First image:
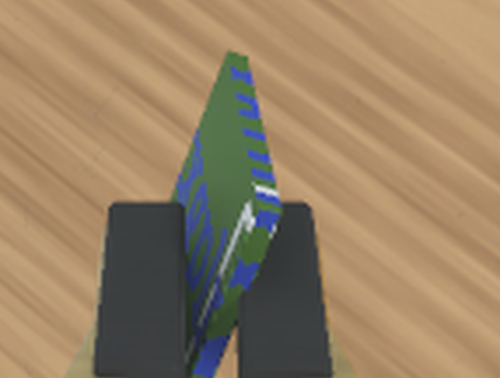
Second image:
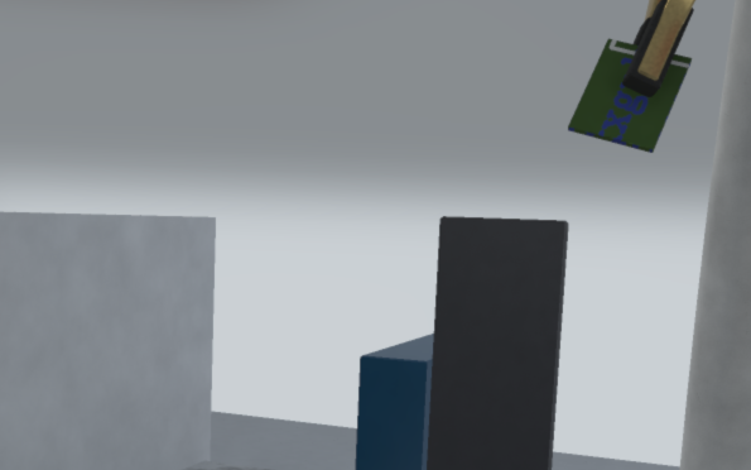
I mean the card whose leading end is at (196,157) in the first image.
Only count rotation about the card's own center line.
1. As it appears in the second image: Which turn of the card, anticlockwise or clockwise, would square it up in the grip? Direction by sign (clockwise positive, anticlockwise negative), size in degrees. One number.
20
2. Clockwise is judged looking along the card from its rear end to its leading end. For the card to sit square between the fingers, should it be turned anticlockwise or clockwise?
Anticlockwise
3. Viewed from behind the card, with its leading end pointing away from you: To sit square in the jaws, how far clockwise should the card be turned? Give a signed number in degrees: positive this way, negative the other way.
-20
